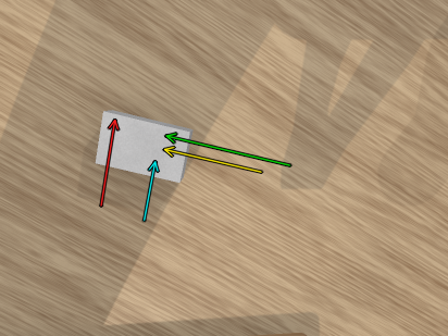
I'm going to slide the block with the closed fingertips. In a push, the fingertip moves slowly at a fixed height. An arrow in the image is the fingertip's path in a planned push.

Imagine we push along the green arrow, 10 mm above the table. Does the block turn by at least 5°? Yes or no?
Yes
